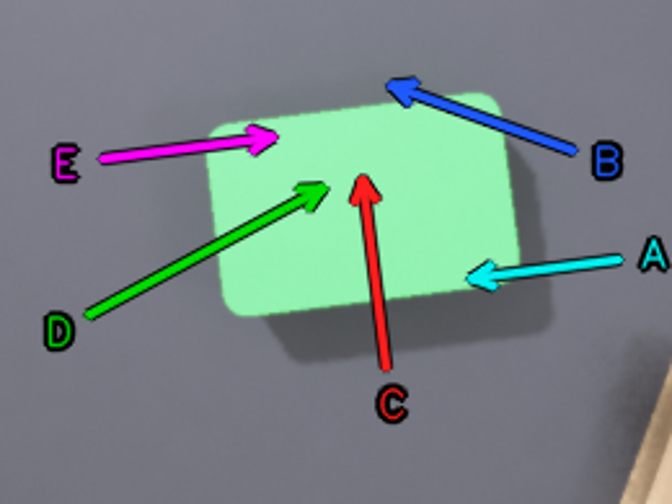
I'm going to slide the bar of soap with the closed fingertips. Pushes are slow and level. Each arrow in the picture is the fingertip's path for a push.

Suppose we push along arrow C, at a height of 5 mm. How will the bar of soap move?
It slides along with almost no turn.
